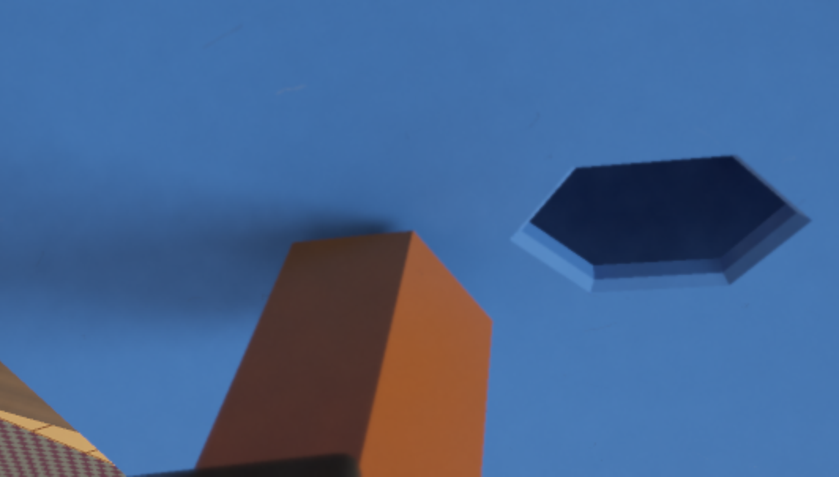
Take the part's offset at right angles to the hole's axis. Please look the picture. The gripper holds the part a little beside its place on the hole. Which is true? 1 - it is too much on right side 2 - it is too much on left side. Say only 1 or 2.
2

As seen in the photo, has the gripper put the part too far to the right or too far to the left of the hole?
It has put it too far to the left.

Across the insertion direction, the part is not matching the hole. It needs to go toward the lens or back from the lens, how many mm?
Toward the lens, 7.0 mm.

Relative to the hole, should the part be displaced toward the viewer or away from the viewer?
Toward the viewer

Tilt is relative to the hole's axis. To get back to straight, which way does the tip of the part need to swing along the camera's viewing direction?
Toward the camera
